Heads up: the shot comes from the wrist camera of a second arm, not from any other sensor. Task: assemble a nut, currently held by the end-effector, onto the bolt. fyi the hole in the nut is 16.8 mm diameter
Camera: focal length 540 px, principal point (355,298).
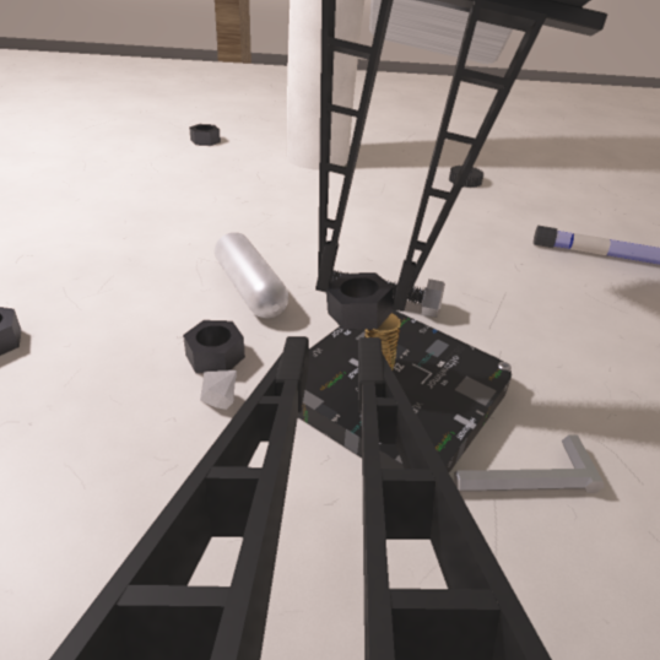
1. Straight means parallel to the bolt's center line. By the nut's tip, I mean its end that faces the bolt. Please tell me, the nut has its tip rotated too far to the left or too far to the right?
Too far to the right.

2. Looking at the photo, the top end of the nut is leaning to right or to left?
left

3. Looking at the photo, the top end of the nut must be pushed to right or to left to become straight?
right

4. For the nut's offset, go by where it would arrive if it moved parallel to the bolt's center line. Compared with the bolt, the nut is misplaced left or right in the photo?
Left

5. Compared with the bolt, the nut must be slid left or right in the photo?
Right

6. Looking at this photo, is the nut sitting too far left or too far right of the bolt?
It's sitting too far left.
